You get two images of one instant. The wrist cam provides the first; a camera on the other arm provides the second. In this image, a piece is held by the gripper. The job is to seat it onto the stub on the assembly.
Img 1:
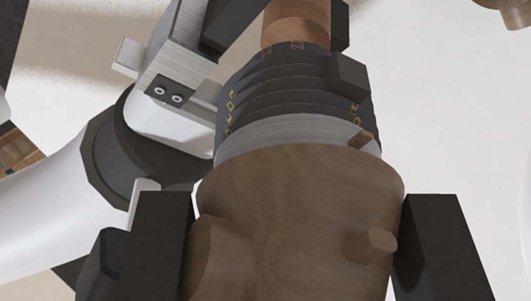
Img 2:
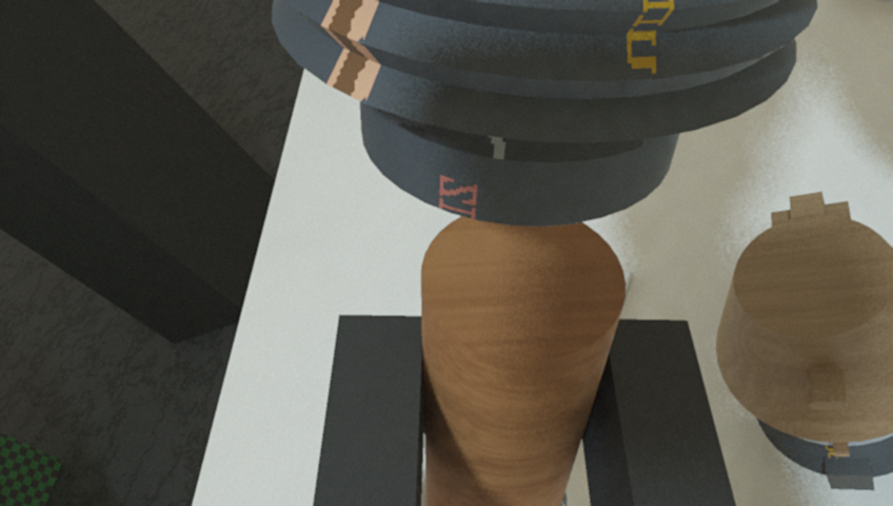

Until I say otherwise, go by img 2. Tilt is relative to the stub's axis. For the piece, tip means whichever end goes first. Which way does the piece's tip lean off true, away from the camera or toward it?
Toward
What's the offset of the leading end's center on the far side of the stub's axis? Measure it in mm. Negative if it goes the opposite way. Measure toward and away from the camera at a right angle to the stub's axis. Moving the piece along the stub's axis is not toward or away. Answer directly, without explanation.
+2
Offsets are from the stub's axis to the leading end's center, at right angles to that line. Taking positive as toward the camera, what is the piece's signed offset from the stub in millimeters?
-2 mm
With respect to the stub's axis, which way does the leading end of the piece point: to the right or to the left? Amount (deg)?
Left, 1°
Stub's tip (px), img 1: (295, 44)
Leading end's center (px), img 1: (292, 79)
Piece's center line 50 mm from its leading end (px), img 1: (300, 232)
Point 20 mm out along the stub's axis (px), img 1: (292, 91)
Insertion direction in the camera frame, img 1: [0.08, -0.85, 0.53]
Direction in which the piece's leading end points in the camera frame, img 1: [0.00, -0.81, 0.59]
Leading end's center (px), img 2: (515, 130)
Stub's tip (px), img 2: (522, 274)
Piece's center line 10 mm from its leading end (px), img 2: (526, 33)
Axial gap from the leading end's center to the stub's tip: 18 mm
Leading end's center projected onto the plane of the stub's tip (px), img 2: (502, 256)
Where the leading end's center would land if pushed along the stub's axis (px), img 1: (294, 36)
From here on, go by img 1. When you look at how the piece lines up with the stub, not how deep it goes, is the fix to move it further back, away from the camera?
Yes
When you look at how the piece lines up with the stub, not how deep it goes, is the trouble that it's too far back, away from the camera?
No
